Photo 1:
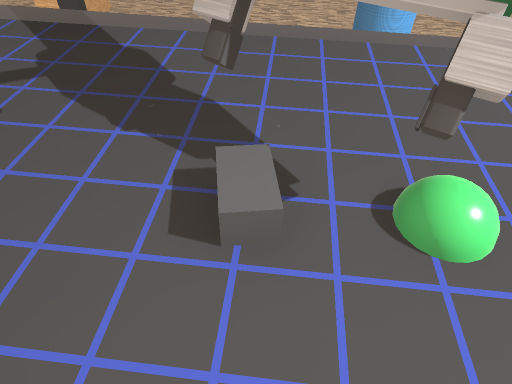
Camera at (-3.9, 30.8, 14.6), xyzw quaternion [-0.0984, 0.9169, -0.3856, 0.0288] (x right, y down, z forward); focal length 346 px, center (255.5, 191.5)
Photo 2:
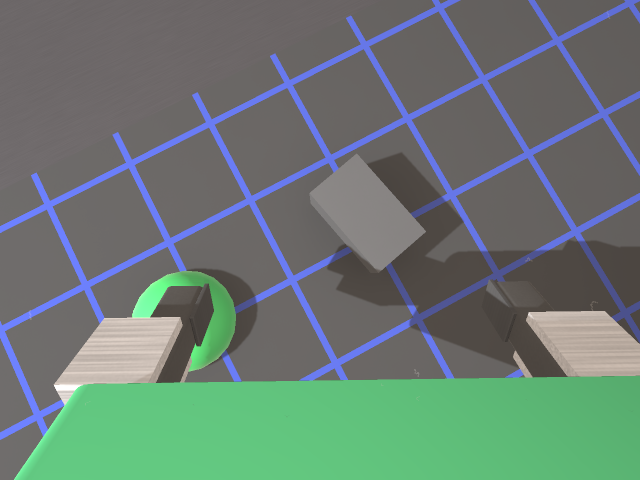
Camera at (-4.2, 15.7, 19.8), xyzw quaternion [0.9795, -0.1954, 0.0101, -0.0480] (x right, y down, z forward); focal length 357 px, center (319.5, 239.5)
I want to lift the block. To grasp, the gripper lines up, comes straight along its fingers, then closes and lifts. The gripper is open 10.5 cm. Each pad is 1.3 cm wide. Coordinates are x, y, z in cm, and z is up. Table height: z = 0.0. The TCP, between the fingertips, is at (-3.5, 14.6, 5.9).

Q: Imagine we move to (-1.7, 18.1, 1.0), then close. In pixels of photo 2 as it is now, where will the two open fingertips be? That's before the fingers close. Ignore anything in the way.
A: (248, 216) and (445, 214)

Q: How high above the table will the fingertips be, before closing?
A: 1.0 cm

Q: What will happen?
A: It's held firmly, and lifts cleanly.

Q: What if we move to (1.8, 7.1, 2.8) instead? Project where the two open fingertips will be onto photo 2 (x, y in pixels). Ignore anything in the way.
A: (398, 401) and (628, 398)

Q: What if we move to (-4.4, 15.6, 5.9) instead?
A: (181, 280) and (453, 276)
